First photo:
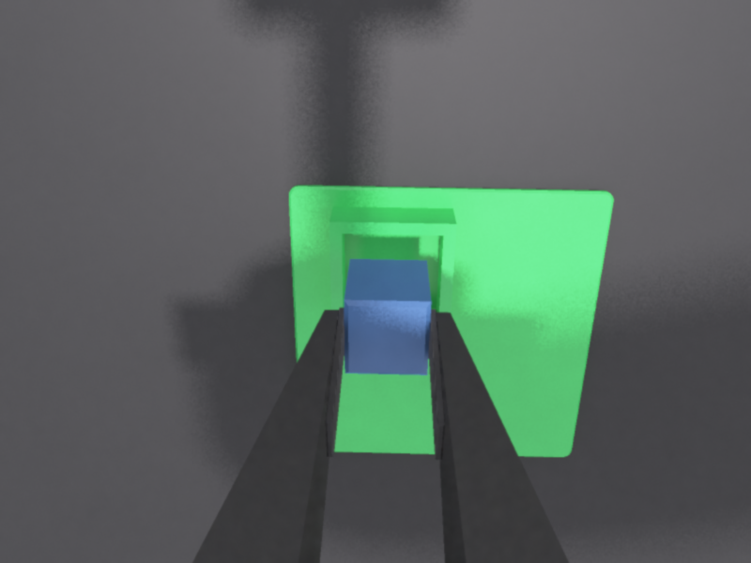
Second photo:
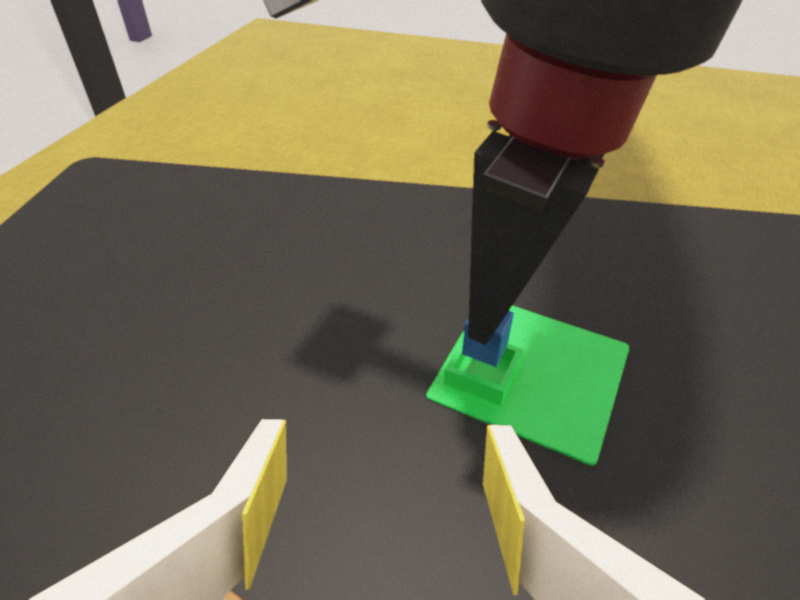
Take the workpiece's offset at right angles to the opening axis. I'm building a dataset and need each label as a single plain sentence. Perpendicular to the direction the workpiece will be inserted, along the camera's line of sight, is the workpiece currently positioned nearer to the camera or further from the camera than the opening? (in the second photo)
It is positioned nearer to the camera.

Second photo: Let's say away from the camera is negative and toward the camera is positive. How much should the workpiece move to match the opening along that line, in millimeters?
-1 mm

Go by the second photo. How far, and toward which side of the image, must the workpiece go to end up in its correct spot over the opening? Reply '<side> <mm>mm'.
right 1mm

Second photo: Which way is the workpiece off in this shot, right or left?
It's off to the left.
